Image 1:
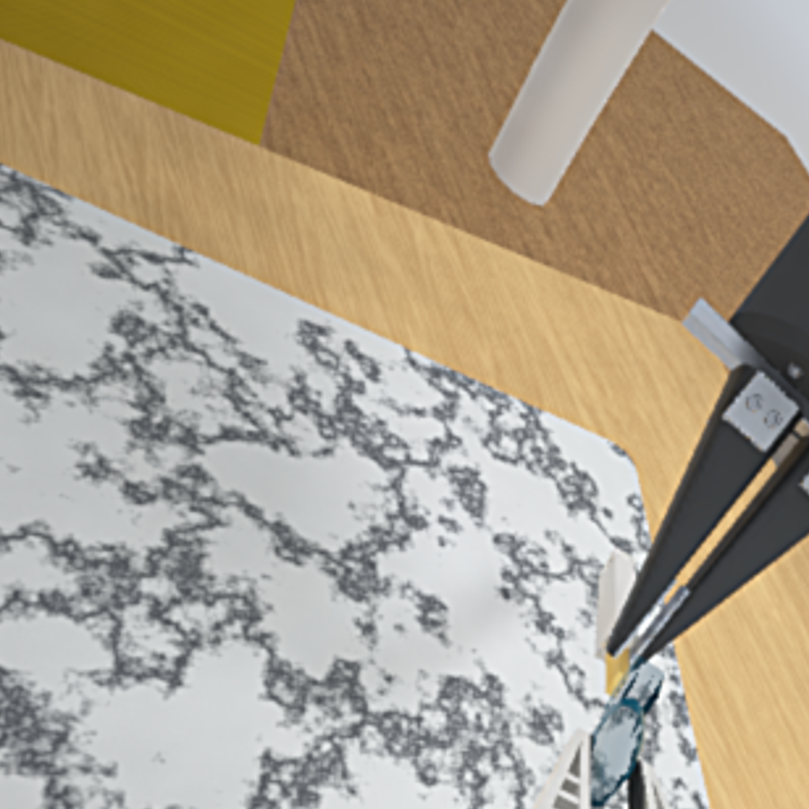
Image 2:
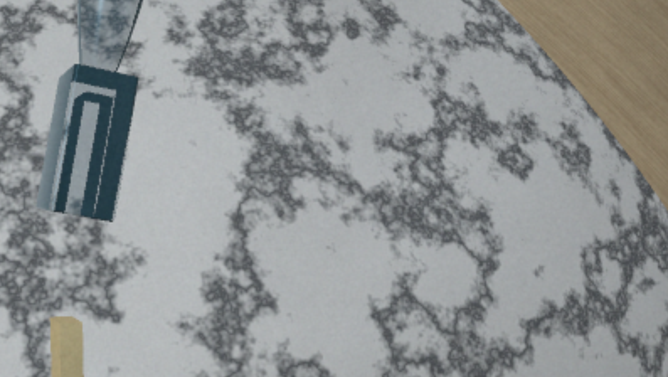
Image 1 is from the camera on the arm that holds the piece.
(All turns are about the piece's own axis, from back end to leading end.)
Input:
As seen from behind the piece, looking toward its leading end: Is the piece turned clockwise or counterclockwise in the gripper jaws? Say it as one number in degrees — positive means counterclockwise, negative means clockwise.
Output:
0
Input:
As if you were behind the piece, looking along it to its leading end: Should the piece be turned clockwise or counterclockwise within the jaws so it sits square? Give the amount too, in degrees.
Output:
0°
